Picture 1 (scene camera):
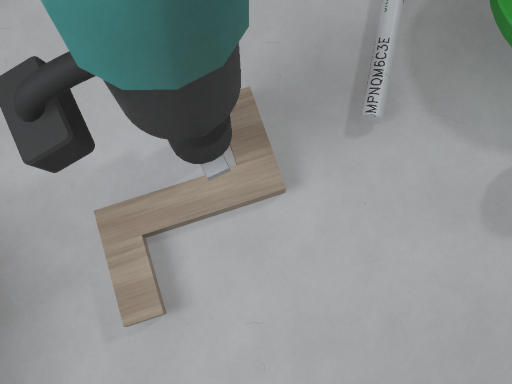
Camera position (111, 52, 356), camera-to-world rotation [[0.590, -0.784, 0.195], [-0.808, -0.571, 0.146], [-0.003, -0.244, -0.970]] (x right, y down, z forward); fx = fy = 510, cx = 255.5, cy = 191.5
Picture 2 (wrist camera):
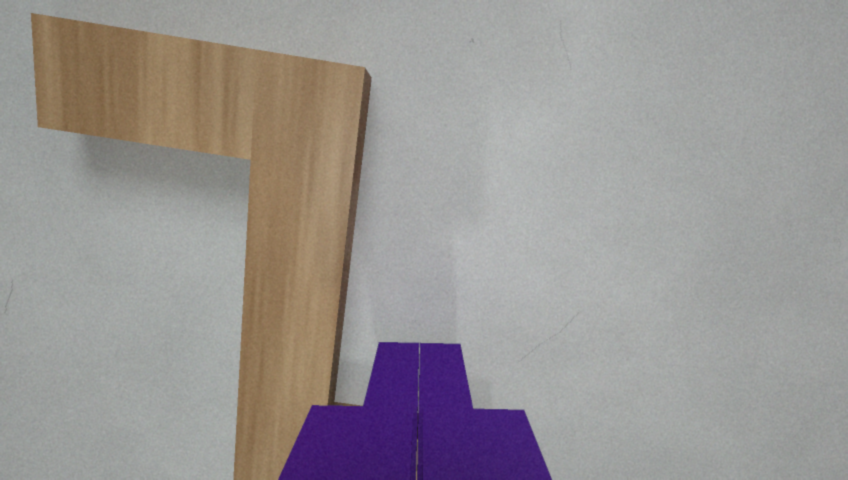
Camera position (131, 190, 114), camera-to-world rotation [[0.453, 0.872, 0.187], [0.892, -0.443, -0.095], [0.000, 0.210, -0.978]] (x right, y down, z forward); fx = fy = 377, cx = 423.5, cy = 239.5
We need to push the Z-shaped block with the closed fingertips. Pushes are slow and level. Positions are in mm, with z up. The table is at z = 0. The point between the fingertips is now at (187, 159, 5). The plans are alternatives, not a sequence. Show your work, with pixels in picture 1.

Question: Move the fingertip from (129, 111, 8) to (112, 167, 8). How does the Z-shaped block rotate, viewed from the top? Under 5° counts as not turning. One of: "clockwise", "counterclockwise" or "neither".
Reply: Center of mass: (191, 201)
Path: (203, 246) to (124, 218)
Looking along the push, its line passes 27 mm left of the center of mass.
Pushing on the left turns it clockwise.
Answer: clockwise

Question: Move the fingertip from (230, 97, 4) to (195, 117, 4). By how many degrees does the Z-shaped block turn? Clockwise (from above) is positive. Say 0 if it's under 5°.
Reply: Center of mass: (191, 201)
Path: (303, 147) to (253, 169)
Looking along the push, its line passes 4 mm right of the center of mass.
That leaves almost no lever to turn it.
Answer: 0
